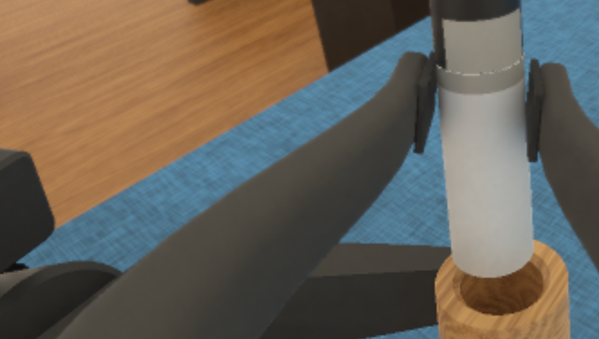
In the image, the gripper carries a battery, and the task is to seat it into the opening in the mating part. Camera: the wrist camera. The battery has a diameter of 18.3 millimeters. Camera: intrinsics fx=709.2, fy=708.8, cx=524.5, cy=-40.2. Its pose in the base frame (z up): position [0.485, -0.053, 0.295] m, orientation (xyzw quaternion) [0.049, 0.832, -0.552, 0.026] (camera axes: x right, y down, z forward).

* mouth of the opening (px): (501,278)
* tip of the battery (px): (493,250)
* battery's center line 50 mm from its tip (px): (478,42)
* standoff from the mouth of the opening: 5.5 mm
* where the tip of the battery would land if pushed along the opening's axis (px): (494,271)
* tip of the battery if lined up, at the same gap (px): (500,257)
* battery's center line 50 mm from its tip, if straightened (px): (478,42)
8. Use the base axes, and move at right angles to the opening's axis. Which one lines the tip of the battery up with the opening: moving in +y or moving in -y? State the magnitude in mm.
+y, 2.5 mm
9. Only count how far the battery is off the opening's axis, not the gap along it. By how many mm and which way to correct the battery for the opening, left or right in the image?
1.5 mm right
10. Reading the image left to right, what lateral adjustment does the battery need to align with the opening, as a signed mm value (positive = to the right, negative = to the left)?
+1.5 mm
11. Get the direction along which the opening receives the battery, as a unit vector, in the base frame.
[0.05, 0.12, -0.99]
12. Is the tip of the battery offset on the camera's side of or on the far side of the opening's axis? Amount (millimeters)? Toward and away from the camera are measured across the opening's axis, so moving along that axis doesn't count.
far side, 2.5 mm
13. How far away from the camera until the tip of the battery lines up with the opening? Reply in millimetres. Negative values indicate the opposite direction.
-2.5
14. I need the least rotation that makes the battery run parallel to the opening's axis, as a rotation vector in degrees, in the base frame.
[0, 0, 0]
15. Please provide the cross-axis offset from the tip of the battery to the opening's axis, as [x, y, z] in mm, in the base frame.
[-1.6, 2.5, 0.2]
